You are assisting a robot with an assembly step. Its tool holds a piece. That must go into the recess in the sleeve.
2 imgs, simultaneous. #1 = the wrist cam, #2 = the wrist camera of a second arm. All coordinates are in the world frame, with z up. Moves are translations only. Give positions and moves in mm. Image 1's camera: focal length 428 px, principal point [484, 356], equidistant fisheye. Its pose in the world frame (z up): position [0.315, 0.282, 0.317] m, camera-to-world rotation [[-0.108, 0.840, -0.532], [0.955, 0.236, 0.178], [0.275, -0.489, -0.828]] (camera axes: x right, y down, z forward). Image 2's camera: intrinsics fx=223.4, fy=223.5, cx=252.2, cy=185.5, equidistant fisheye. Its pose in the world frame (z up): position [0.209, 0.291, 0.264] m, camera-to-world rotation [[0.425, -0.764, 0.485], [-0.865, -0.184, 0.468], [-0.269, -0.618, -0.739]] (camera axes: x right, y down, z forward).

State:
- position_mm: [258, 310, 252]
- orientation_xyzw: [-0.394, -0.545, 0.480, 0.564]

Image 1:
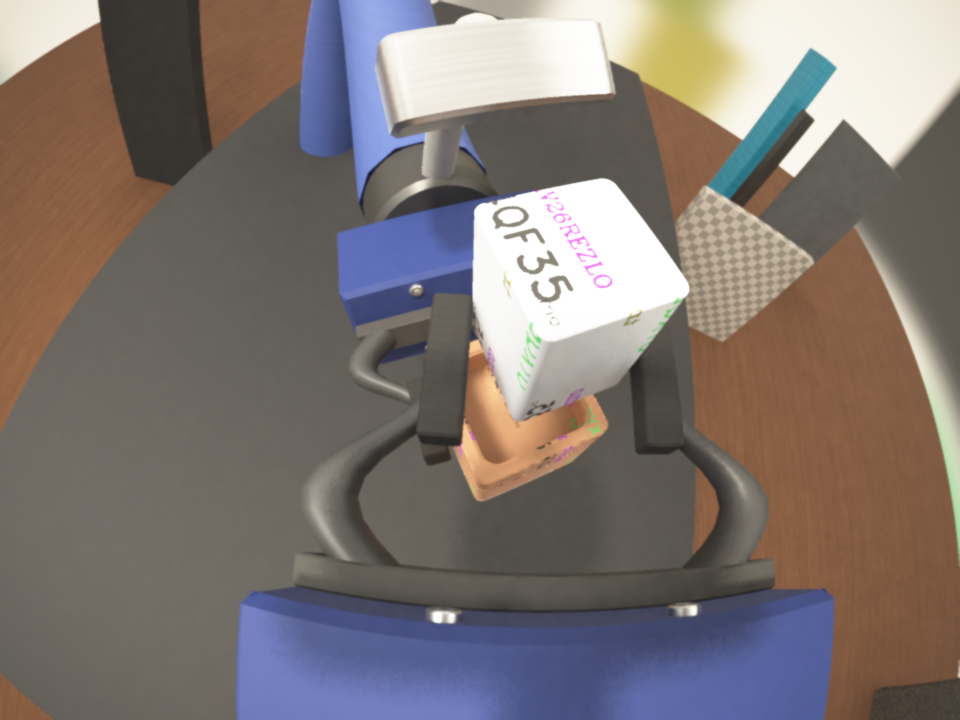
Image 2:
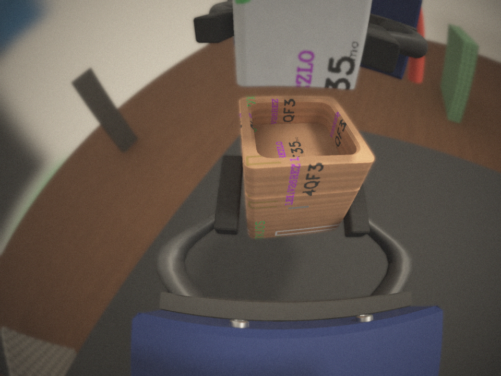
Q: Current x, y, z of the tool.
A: [258, 310, 252]
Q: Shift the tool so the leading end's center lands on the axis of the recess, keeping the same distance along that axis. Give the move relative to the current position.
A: [4, -4, -1]
